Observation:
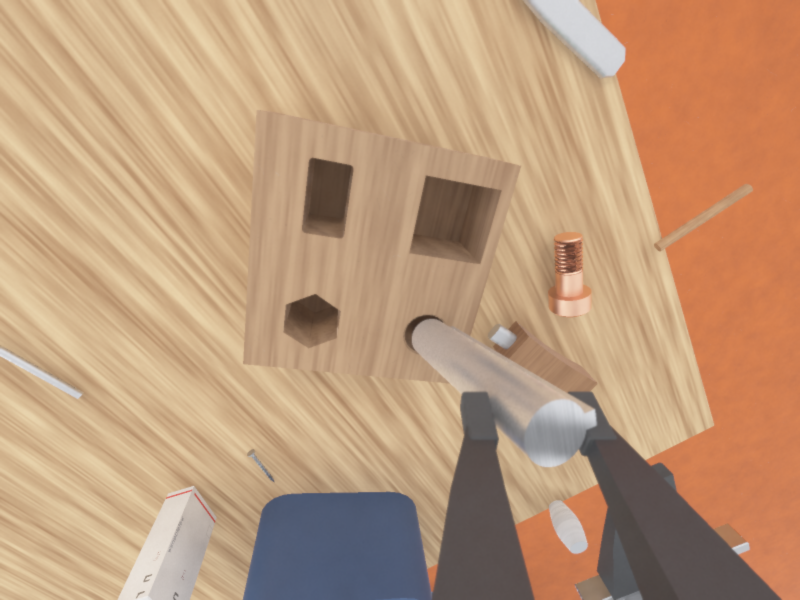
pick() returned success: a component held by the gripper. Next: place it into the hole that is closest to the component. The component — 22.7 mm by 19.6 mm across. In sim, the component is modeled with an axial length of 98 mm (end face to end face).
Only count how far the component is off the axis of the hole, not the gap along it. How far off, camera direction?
1 mm too close to the camera.
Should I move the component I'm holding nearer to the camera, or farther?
I should move it farther.
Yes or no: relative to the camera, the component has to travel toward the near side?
No
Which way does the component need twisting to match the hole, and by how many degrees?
Clockwise, 22°
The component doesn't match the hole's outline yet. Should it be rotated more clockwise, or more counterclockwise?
It should be rotated more clockwise.
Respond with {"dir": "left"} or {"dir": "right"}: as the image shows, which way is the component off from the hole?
{"dir": "right"}
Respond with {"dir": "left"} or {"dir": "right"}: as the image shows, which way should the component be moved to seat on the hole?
{"dir": "left"}
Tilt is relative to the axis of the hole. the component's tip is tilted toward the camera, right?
no
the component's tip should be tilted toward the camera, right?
yes
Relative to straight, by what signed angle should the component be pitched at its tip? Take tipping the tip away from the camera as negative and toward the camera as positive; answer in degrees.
+10°
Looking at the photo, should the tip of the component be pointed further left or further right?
It should be pointed further right.
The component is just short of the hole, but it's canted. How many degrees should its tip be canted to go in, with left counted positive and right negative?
-13°
